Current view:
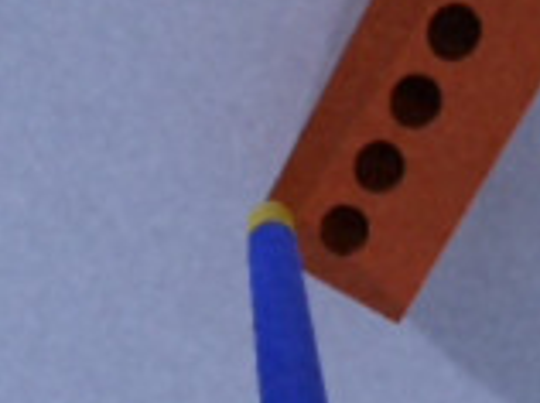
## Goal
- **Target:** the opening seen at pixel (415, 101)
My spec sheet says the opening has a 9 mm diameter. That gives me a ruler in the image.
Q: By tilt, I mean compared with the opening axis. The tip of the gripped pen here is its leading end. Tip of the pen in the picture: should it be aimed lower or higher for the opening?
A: lower
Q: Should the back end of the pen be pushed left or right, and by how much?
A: Left, 10°
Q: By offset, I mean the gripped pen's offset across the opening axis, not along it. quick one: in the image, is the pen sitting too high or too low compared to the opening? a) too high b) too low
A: b
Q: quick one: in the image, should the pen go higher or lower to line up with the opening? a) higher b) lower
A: a
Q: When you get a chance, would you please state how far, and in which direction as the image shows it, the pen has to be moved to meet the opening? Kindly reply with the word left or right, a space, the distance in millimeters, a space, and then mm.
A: right 23.9 mm
